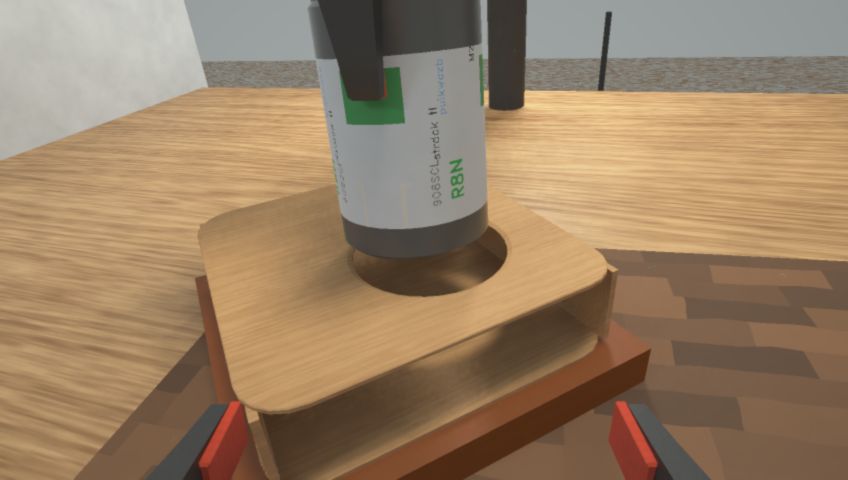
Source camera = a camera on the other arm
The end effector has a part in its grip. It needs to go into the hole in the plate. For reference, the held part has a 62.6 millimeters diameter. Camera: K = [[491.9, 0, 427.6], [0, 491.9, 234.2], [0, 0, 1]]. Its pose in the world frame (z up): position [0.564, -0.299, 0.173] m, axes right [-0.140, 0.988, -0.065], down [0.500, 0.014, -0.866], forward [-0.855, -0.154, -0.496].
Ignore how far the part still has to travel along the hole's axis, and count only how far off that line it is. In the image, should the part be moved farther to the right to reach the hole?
Yes
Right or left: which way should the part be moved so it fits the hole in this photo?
right
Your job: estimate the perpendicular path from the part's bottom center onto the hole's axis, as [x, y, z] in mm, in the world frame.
[0.1, 4.9, 0.0]
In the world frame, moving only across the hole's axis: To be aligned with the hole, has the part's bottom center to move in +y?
yes
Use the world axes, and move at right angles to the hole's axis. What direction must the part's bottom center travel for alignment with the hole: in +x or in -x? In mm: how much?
0 mm
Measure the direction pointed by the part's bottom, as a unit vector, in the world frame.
[0.10, 0.03, -0.99]
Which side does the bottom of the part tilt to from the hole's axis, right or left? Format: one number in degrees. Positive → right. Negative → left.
1
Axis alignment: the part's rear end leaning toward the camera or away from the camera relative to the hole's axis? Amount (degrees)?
away, 6°
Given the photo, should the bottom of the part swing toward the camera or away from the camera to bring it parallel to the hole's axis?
away
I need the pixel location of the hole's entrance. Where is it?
[429, 247]
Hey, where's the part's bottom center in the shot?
[416, 229]
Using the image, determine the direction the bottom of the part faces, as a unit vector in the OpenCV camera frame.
[0.08, 0.91, 0.40]
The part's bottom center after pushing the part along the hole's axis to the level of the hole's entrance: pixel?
[418, 247]
